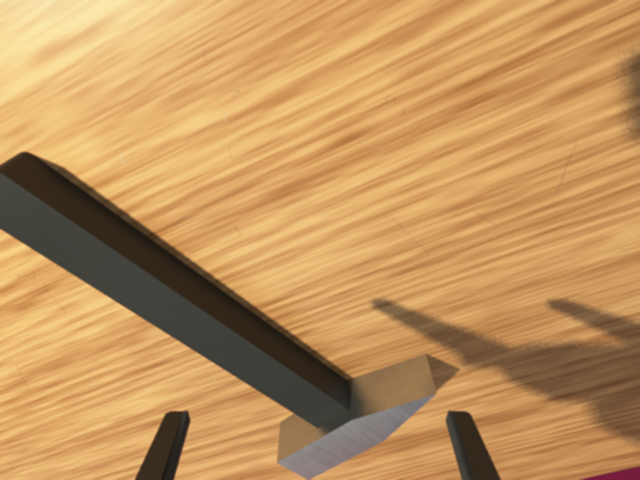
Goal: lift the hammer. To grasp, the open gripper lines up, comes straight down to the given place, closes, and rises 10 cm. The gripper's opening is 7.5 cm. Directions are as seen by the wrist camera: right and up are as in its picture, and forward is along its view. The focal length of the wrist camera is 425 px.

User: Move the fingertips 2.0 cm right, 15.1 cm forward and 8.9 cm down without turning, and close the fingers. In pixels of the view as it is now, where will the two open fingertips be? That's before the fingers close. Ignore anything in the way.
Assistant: (291, 456) and (407, 456)

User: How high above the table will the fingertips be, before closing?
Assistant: 1.5 cm

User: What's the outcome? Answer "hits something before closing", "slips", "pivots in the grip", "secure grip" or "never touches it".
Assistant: slips
